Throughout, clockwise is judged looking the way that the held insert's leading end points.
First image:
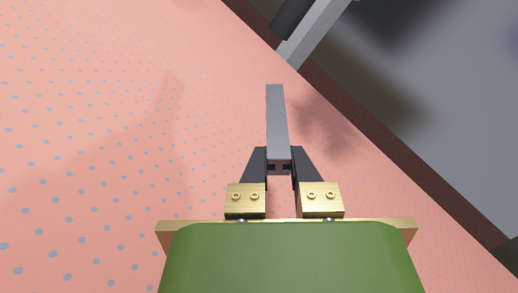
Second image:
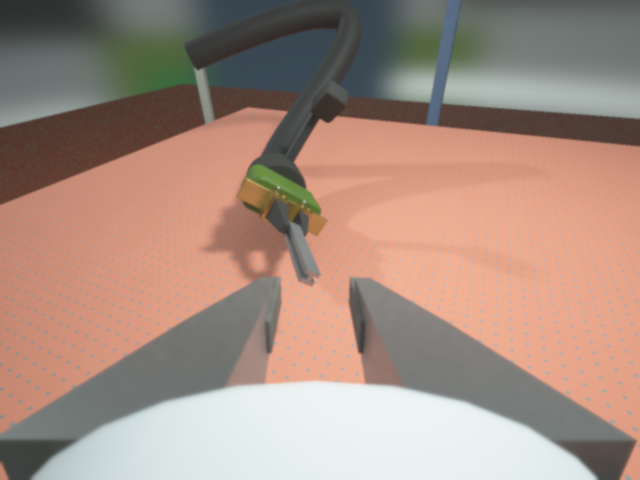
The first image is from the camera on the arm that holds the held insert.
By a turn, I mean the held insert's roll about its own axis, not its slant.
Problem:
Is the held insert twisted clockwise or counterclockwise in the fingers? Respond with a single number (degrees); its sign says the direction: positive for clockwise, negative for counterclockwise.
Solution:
1
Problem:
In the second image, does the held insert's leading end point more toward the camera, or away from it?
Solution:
Toward
